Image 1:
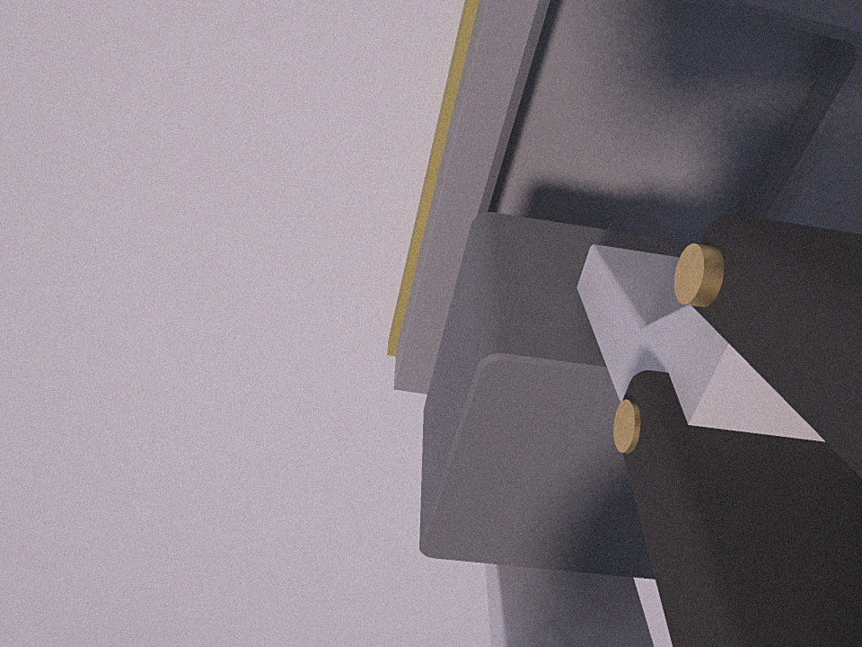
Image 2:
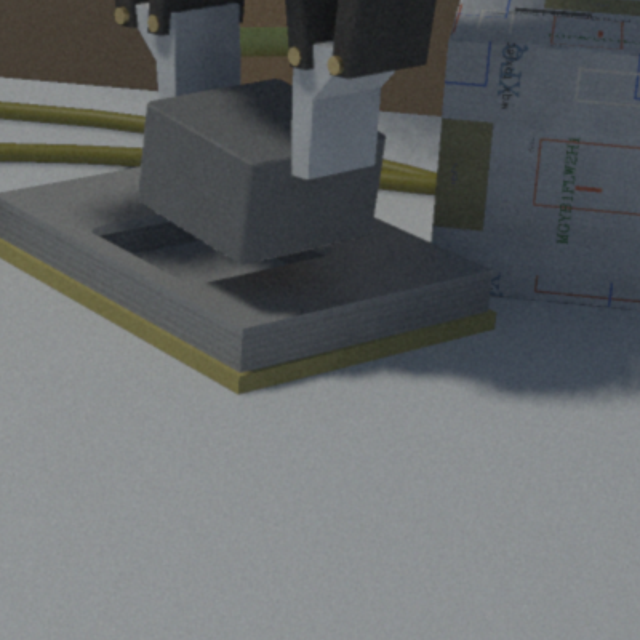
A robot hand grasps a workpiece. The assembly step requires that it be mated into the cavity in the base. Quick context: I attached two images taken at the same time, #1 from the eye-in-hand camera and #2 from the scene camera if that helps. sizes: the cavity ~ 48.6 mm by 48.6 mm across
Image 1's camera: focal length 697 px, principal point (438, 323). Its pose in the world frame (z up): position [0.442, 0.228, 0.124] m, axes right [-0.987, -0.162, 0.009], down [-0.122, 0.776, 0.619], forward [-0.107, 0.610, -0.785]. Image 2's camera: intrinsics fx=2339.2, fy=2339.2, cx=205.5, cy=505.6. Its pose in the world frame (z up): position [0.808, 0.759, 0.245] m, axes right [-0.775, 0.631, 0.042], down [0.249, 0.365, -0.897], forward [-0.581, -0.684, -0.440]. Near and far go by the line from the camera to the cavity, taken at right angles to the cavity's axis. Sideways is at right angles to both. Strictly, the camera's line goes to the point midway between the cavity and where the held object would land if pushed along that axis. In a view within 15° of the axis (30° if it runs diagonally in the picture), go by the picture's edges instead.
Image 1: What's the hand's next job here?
Tilt the workpiece's rear end 3 degrees right and 5 degrees to the near side, pivoting on its leading end. Roll it 2 degrees clockwise, as seen from its rear end. Move the workpiece 21.0 mm right and 17.2 mm to the near side. Then push it straight in.
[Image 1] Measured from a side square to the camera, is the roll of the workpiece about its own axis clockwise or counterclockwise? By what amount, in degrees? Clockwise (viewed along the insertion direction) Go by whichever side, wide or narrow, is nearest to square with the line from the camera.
Clockwise, 26 degrees
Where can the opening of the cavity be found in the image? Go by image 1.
(654, 166)
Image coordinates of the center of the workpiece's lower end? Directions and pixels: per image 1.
(582, 344)
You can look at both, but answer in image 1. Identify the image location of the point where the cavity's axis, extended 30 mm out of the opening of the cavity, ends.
(711, 267)
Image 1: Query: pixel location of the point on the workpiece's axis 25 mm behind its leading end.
(607, 469)
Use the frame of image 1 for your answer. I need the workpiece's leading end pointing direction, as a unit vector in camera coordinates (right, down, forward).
[0.01, -0.69, 0.72]
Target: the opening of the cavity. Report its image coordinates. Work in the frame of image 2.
(212, 240)
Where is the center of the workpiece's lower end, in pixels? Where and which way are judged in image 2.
(254, 217)
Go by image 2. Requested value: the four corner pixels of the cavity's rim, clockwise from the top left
(94, 229), (229, 203), (331, 251), (192, 282)
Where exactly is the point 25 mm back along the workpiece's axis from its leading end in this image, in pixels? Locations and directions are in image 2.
(264, 131)
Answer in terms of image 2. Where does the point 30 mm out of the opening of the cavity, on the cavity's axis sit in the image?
(216, 139)
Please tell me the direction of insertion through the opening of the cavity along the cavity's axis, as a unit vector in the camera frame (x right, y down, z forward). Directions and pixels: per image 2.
[-0.04, 0.90, 0.44]
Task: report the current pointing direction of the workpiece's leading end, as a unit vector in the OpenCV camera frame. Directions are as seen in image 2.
[-0.10, 0.86, 0.51]
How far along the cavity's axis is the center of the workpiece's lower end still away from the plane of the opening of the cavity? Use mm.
16.2 mm
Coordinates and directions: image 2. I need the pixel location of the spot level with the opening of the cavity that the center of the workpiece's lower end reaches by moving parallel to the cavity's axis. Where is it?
(251, 272)
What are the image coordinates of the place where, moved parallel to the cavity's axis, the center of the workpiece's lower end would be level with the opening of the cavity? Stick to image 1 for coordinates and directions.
(567, 288)
